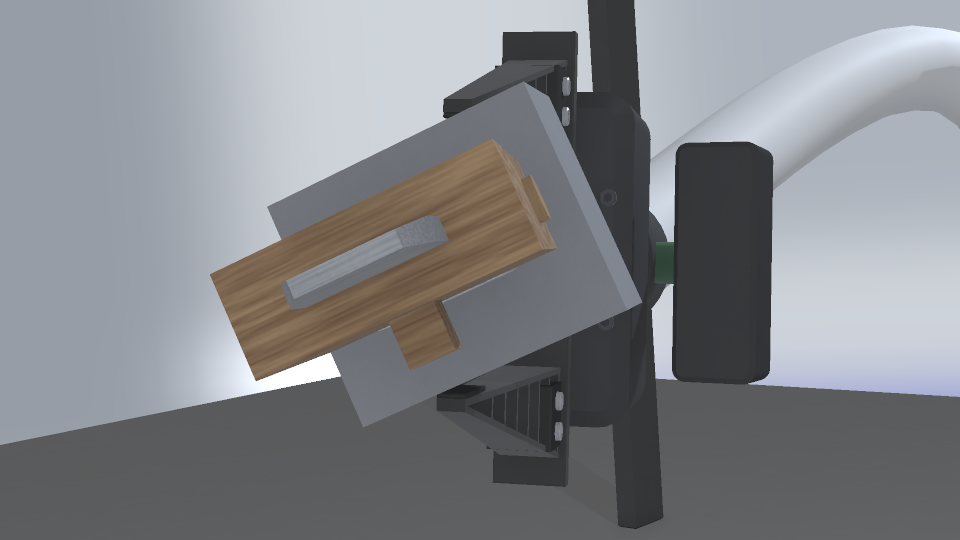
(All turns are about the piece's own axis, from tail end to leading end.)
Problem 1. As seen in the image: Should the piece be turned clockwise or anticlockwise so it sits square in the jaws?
Clockwise
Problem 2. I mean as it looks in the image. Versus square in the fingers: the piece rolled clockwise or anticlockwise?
Anticlockwise
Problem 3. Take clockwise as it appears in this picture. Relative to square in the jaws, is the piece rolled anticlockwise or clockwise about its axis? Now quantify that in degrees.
Anticlockwise, 25.6°
